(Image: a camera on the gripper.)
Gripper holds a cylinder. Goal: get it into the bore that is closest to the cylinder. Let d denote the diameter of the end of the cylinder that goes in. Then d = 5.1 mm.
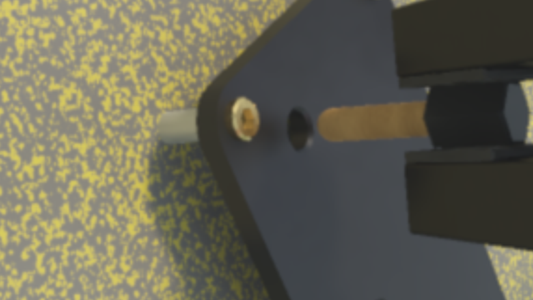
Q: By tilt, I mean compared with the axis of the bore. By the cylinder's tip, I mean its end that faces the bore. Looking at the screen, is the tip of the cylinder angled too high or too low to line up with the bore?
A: Too high

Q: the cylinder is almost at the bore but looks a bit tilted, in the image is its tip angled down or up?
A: its tip is angled up.
